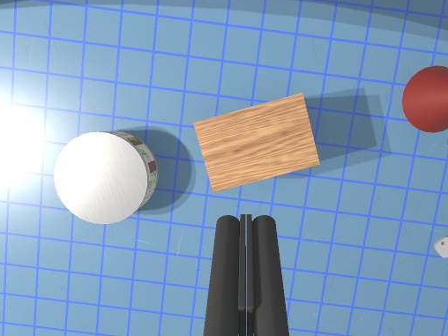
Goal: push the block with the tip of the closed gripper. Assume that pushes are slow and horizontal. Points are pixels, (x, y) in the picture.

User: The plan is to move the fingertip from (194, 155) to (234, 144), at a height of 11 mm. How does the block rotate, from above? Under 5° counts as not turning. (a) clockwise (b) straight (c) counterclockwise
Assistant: b
